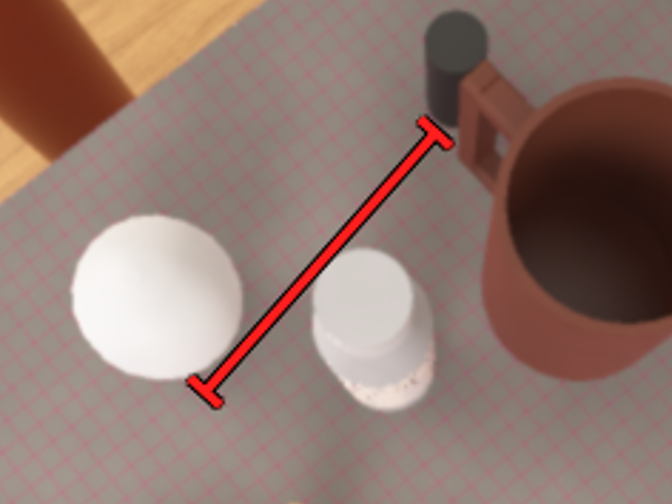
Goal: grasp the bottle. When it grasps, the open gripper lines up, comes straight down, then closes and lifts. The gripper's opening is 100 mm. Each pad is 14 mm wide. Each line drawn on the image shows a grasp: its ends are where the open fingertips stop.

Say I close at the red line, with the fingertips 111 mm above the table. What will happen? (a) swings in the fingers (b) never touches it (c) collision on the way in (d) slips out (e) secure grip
d
